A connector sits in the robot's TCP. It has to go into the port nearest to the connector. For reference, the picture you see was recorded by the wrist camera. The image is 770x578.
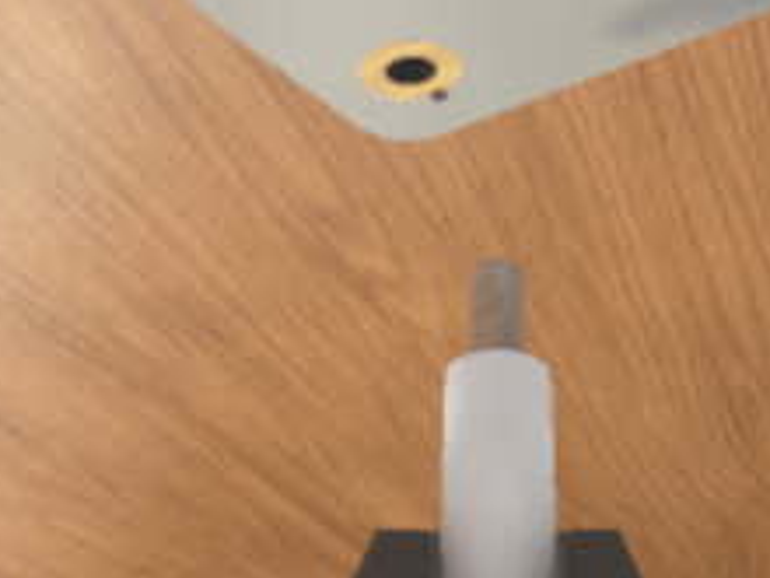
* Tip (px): (497, 267)
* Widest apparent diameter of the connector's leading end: 39 px
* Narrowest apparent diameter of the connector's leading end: 21 px
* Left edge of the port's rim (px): (383, 72)
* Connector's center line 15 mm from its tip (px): (498, 418)
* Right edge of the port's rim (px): (437, 69)
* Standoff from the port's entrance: 23.3 mm
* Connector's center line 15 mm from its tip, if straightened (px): (509, 424)
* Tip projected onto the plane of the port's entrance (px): (481, 67)

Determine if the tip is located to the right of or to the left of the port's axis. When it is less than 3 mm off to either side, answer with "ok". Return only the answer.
Right

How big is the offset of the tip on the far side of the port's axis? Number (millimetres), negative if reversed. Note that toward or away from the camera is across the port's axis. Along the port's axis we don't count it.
+0.2

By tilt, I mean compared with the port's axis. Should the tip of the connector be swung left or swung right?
It should be swung left.

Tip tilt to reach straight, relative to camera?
5.3° toward the camera.

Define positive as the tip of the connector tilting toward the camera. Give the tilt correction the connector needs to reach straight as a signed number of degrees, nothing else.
5.3
